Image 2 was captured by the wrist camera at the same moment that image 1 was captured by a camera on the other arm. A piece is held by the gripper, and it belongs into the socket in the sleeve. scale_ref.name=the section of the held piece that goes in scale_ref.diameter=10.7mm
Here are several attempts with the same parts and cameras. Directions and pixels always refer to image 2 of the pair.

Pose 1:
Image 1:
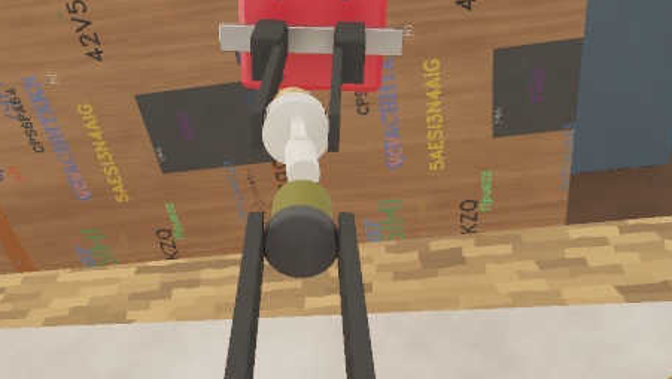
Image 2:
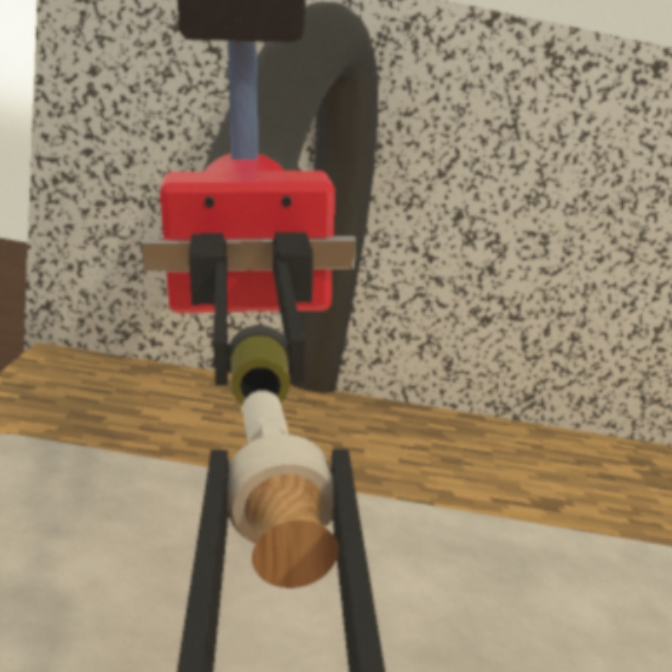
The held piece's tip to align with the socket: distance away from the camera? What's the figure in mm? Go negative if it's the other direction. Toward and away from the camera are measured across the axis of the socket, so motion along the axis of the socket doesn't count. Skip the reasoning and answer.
2
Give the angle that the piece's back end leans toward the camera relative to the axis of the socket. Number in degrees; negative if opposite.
-2

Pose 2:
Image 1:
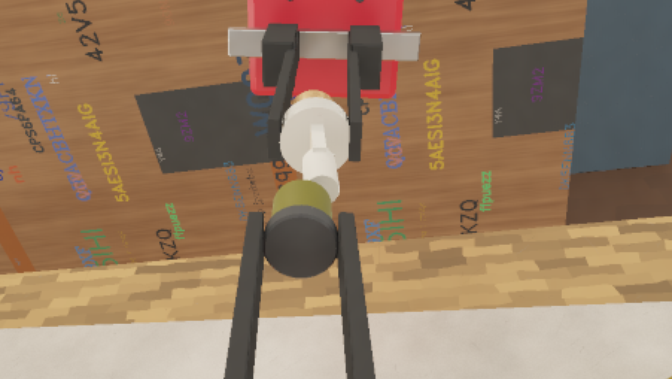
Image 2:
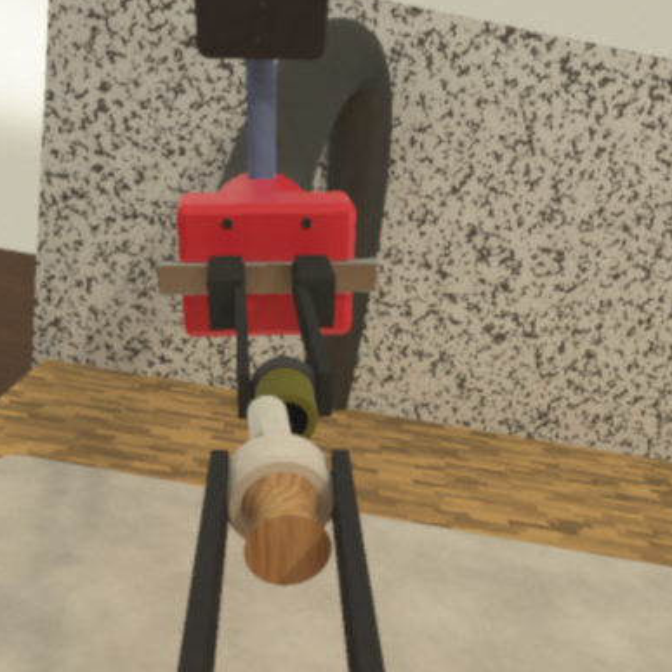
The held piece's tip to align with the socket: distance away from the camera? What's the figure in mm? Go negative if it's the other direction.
4
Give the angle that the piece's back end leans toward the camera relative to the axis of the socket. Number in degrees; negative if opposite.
0

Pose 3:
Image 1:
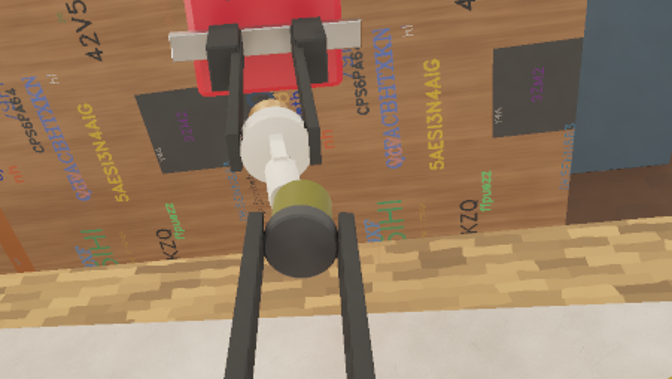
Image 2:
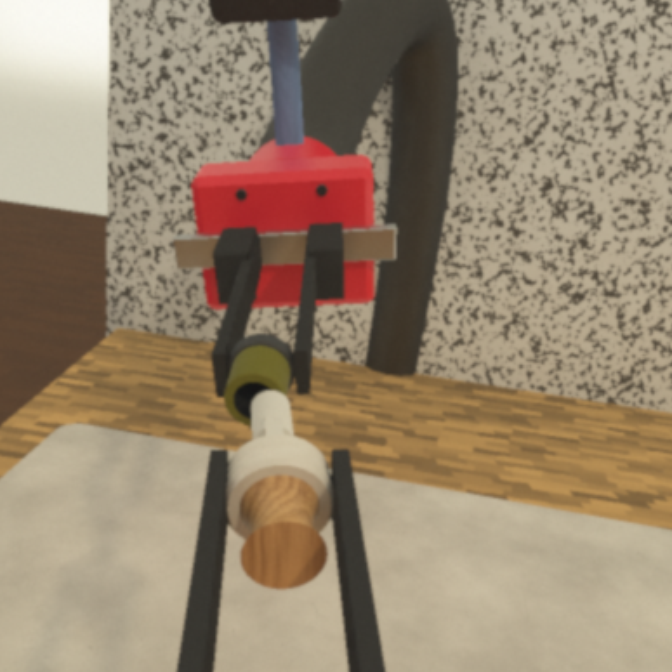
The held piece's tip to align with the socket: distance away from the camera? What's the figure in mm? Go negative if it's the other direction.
1
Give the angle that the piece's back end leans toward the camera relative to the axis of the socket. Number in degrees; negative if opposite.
2

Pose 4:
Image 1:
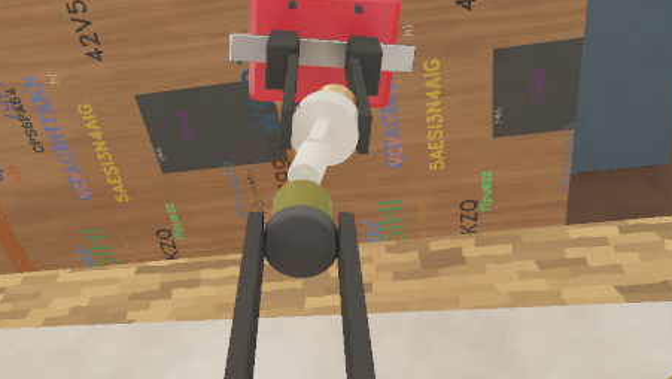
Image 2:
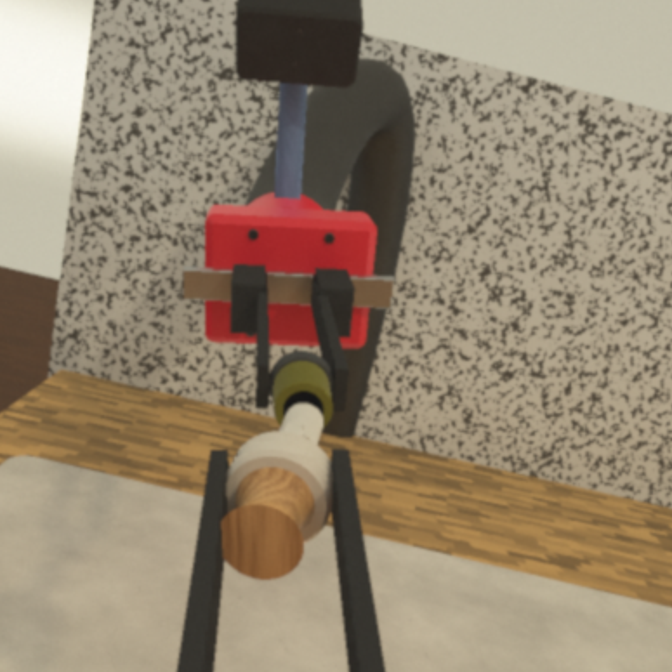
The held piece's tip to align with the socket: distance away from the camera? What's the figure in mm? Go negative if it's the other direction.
2
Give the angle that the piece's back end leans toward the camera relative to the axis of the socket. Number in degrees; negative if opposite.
2
